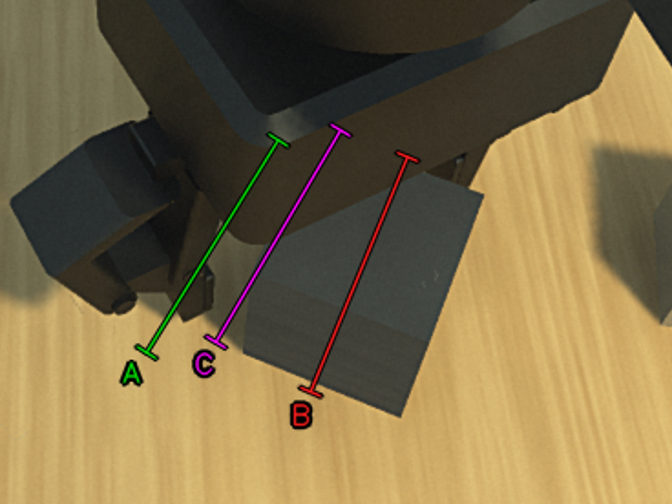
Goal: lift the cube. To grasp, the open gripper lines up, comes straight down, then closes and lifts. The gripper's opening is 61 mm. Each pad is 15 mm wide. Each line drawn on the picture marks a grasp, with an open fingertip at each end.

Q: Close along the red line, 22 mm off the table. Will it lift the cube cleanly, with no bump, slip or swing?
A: Yes
